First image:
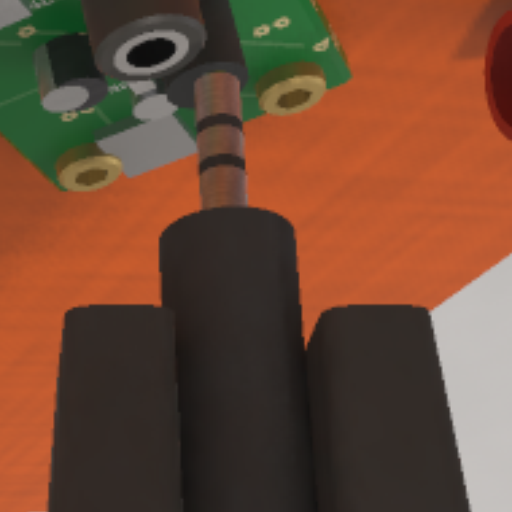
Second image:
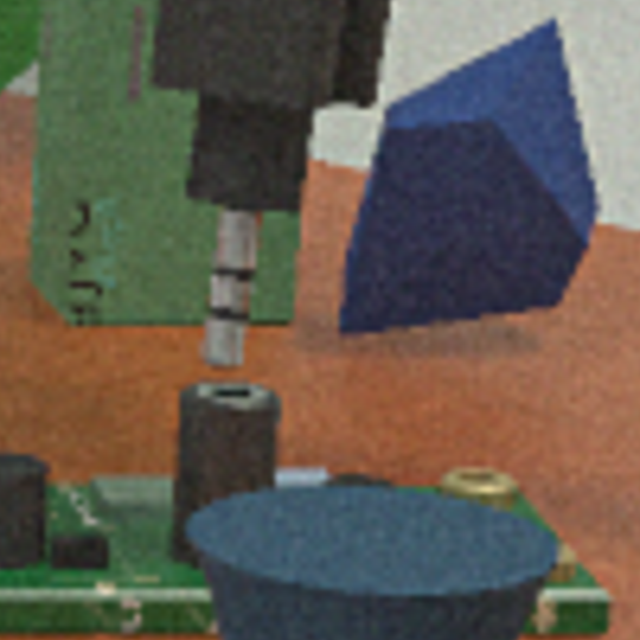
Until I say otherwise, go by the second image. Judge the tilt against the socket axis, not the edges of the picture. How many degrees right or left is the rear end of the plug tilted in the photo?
4° right.
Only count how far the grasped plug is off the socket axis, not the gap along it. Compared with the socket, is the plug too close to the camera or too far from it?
Too close
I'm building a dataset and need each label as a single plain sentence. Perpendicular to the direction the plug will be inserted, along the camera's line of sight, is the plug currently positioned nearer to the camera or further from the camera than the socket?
It is positioned nearer to the camera.
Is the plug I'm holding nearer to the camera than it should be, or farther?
It's nearer than it should be.
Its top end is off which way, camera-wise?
Away from the camera.
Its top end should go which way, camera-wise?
Toward the camera.
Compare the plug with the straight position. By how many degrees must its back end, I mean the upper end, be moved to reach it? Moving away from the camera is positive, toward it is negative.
-9°
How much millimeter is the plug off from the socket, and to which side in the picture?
1.0 mm to the left
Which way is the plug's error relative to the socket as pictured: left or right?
Left
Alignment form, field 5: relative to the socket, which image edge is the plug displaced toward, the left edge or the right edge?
Left edge
